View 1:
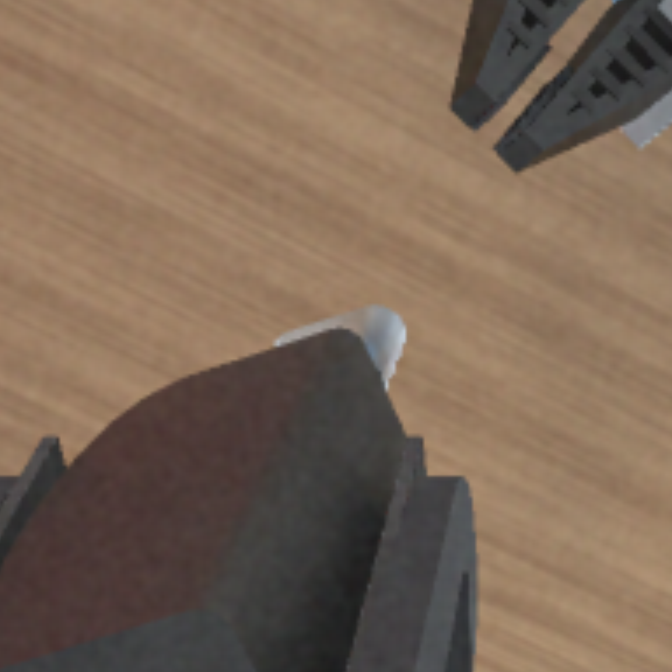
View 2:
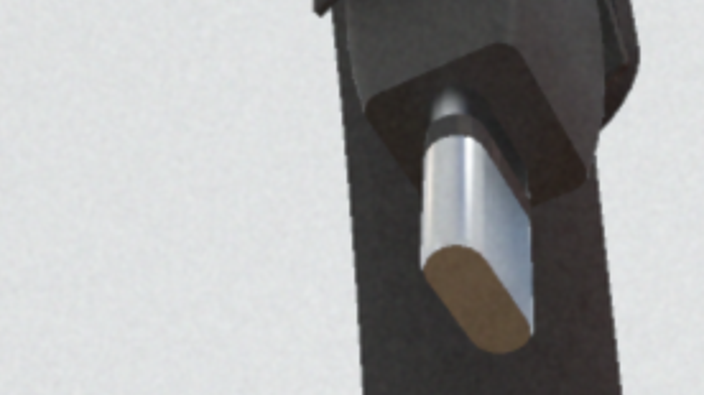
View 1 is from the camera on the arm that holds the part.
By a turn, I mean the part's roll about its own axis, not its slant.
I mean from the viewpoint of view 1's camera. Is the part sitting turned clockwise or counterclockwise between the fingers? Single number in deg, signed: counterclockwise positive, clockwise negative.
19
